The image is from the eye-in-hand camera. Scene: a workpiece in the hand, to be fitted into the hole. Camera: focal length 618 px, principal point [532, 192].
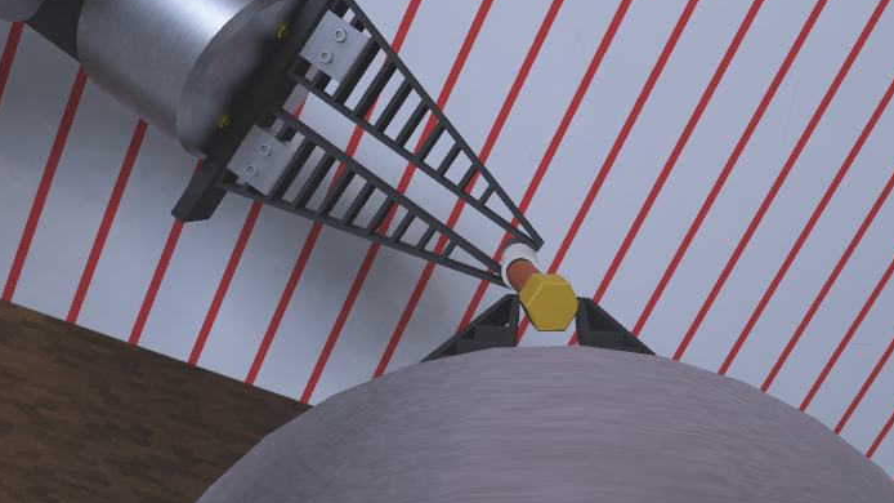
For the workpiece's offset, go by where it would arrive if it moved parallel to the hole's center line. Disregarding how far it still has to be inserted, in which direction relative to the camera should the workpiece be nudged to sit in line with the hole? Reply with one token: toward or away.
away
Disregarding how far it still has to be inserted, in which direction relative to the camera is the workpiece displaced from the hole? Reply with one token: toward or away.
toward
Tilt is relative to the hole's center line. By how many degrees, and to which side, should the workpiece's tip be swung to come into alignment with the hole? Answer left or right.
12 degrees, right
